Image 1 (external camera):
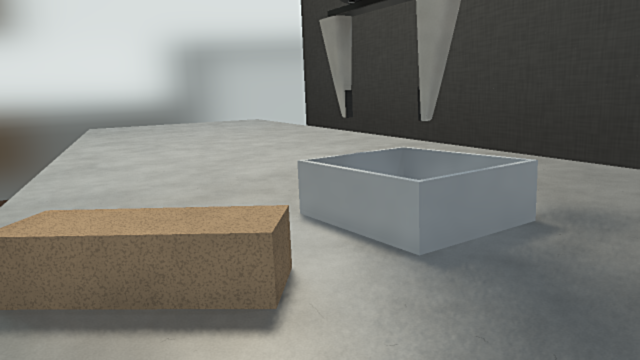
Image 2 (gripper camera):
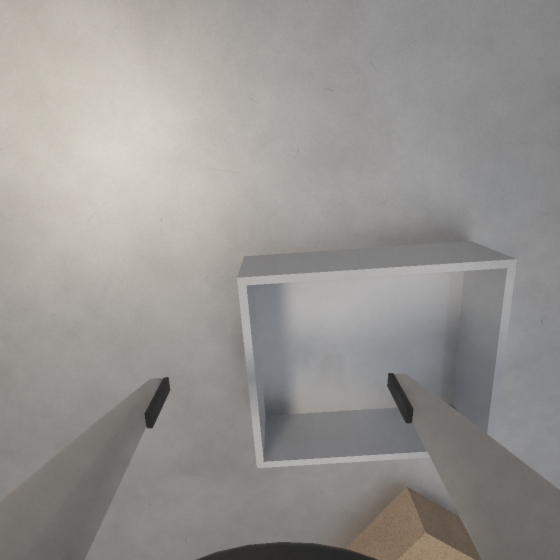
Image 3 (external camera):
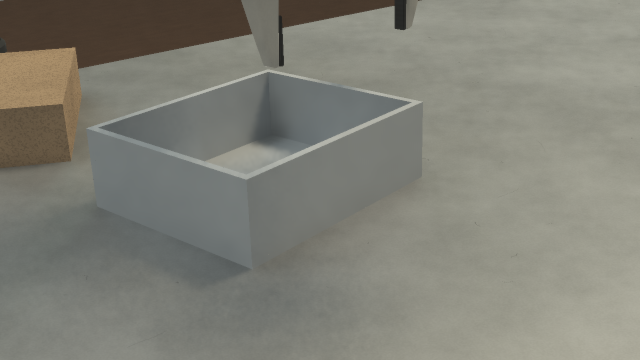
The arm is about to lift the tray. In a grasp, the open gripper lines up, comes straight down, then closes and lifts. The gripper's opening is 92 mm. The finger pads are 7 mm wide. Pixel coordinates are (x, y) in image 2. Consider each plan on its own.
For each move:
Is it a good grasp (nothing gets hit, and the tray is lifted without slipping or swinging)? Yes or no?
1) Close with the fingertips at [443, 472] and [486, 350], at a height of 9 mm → No
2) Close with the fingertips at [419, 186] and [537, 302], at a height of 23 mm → No
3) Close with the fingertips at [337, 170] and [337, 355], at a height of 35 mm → Yes
